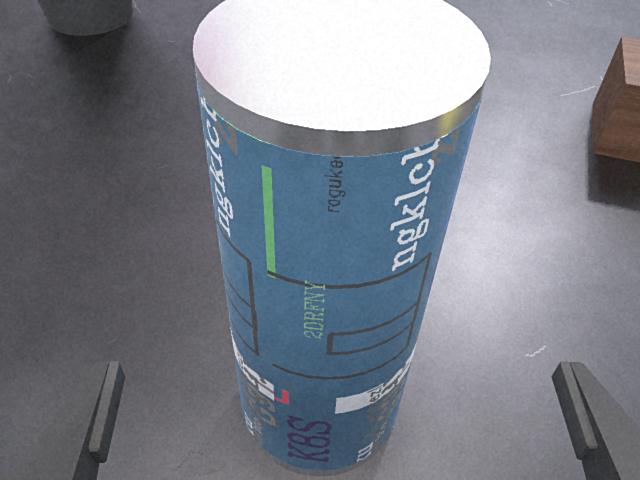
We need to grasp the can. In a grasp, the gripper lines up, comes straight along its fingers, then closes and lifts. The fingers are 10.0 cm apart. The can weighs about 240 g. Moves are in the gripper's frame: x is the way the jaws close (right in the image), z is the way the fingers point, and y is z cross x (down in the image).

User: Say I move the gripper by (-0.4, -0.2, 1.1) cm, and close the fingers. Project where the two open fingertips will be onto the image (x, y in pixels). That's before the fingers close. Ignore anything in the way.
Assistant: (112, 322) and (526, 323)

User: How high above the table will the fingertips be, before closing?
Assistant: 6.9 cm

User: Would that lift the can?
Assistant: No.
